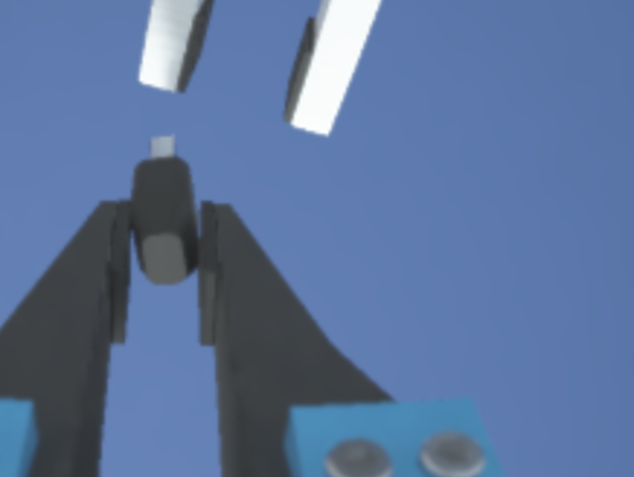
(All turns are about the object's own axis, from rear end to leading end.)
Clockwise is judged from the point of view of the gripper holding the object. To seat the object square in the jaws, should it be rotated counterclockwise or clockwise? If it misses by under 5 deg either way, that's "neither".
Clockwise
